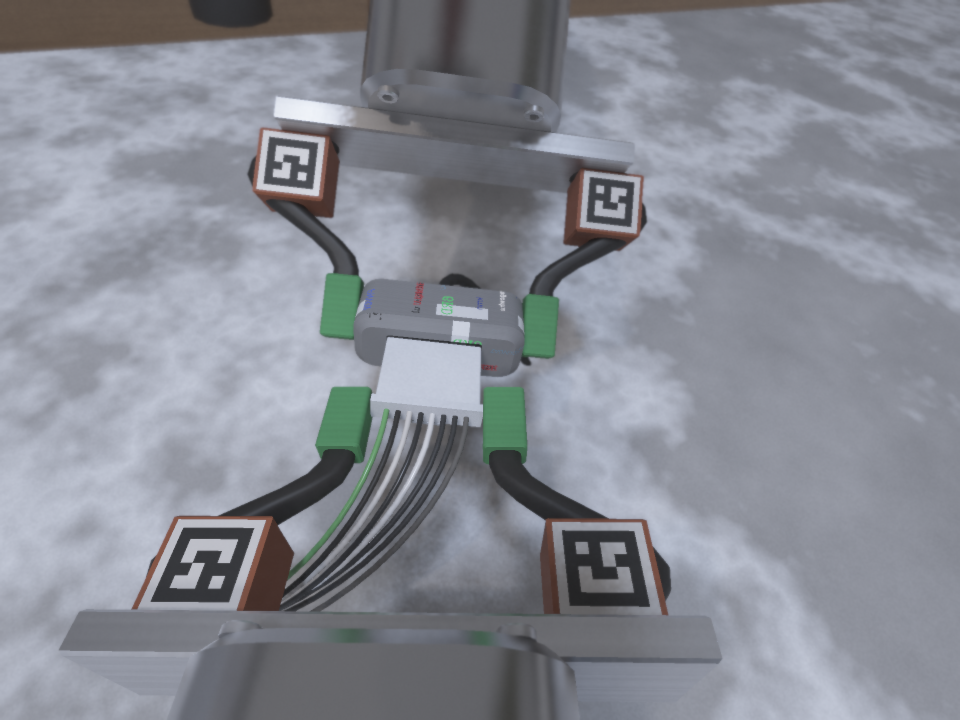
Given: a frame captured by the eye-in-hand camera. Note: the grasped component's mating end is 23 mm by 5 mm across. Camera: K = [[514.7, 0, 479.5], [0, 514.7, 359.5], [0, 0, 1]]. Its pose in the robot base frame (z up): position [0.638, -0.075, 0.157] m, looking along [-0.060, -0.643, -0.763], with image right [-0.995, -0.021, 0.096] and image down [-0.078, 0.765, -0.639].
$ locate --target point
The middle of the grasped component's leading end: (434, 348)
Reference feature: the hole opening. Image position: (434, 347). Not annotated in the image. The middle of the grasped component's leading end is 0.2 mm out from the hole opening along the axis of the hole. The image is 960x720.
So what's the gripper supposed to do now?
It's lined up and straight, so guide it straight in.
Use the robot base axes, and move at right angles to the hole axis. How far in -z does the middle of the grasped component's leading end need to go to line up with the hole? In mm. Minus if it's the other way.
0
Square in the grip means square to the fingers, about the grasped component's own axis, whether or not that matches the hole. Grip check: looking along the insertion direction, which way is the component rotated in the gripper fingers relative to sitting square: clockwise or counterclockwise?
Clockwise
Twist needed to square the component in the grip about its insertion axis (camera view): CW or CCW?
CCW
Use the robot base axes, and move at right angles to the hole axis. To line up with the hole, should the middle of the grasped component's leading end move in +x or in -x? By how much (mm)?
0 mm
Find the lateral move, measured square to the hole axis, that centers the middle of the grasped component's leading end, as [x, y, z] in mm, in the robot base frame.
[0.0, 0.0, 0.2]
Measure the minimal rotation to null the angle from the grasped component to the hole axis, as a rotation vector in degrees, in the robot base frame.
[0, 0, 0]
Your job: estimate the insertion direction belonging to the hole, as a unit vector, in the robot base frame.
[0.00, -1.00, -0.08]
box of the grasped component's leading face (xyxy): [387, 336, 481, 360]
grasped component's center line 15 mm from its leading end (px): (428, 394)
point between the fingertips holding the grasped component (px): (428, 396)
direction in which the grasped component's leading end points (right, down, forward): [0.01, -0.71, 0.70]
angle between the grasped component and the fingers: 0°
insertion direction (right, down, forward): [0.01, -0.71, 0.70]
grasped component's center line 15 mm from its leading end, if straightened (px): (428, 394)
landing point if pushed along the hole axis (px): (434, 348)
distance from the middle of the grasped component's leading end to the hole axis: 0 mm
